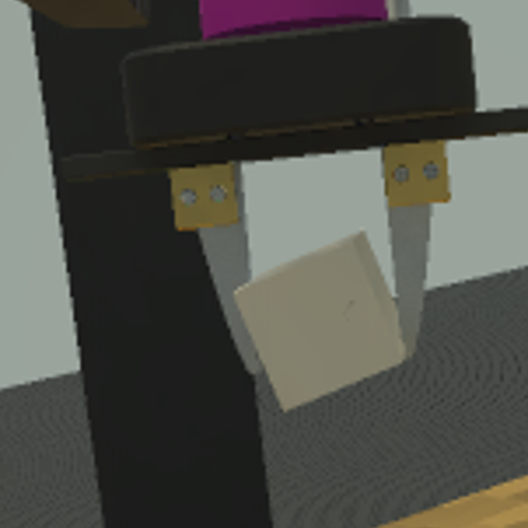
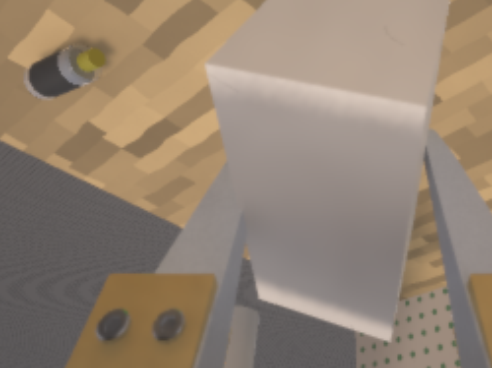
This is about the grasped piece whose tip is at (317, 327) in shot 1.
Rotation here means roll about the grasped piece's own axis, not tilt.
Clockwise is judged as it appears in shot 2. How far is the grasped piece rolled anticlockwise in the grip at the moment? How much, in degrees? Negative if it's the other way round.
-17
